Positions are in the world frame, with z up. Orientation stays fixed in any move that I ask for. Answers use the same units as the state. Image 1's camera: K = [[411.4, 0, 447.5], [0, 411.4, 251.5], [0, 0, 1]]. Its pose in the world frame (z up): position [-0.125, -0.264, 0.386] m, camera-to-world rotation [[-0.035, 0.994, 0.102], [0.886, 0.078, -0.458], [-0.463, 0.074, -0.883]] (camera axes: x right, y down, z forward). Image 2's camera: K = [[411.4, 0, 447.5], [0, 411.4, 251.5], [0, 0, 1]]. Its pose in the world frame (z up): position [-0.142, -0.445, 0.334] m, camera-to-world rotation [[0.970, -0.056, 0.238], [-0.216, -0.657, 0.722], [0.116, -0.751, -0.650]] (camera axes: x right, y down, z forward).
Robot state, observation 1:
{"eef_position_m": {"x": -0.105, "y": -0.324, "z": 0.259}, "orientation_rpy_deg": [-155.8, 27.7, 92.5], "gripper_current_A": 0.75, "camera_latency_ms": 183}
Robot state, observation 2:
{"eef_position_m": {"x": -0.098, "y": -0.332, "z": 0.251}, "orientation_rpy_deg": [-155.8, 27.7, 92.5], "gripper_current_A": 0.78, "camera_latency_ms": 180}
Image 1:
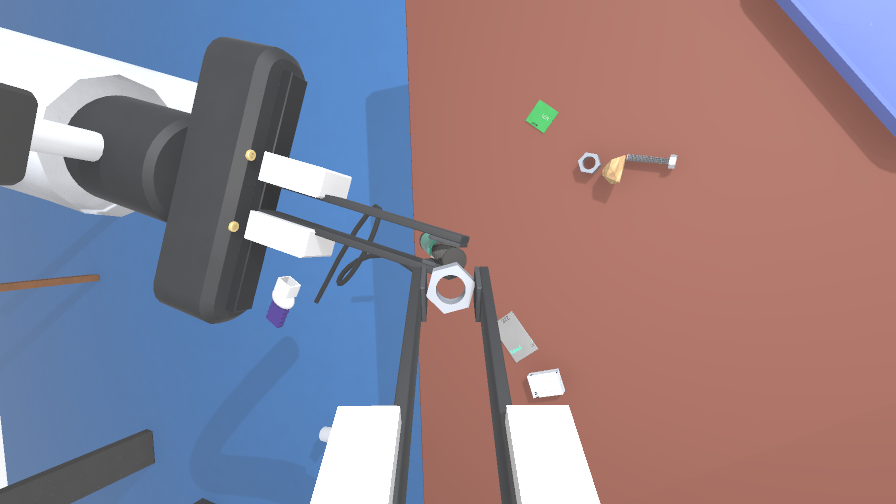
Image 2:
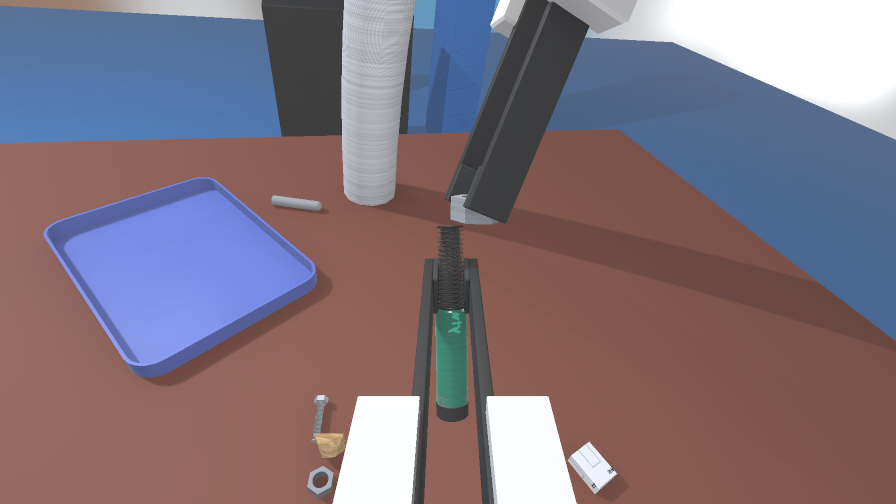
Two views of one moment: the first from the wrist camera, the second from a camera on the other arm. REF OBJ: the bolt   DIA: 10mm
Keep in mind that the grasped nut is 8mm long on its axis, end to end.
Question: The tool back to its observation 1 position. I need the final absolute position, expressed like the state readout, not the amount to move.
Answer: {"x": -0.105, "y": -0.324, "z": 0.259}
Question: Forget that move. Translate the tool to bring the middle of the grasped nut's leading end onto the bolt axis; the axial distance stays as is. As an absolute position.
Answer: {"x": -0.107, "y": -0.331, "z": 0.250}
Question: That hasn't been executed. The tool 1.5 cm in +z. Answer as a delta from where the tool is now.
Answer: {"x": 0.000, "y": 0.000, "z": 0.015}
